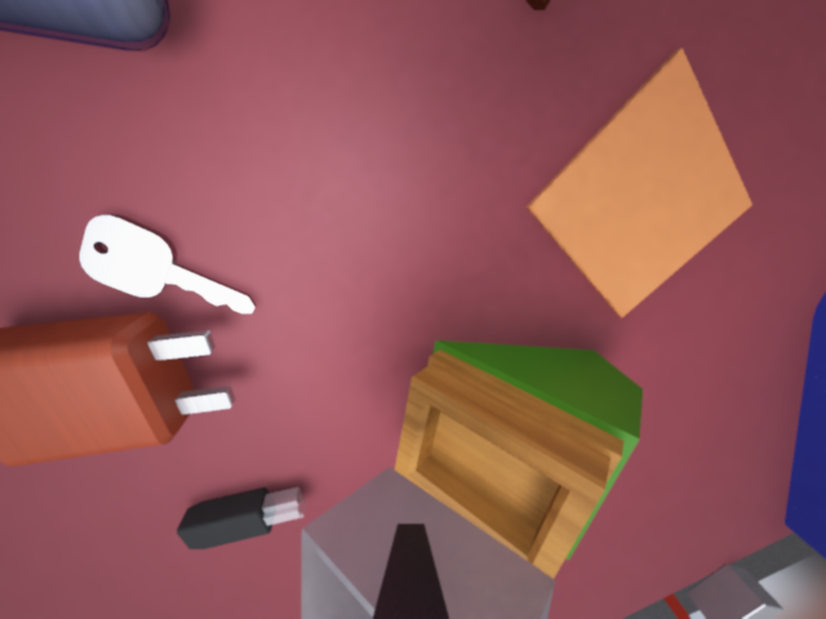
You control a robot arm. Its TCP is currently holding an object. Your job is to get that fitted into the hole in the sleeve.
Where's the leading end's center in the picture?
(452, 565)

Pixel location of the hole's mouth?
(473, 480)

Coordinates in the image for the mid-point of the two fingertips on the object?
(410, 596)

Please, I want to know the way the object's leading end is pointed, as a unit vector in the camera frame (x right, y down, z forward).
[0.64, -0.11, 0.76]

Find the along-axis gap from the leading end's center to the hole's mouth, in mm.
28 mm

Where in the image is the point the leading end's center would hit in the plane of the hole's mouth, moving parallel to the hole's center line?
(496, 488)

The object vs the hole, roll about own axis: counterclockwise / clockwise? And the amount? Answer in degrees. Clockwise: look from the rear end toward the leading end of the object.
counterclockwise, 11°

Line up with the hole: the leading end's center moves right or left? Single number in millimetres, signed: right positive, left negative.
-7

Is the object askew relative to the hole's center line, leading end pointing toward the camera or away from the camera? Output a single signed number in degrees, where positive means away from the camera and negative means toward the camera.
5

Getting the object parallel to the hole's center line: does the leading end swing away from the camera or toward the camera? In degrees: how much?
toward, 5°

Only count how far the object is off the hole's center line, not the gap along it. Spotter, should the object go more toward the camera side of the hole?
No

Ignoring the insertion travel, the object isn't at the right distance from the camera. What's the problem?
It's too close to the camera.

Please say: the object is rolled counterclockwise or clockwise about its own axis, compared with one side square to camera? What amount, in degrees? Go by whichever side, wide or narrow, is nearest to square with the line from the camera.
counterclockwise, 20°
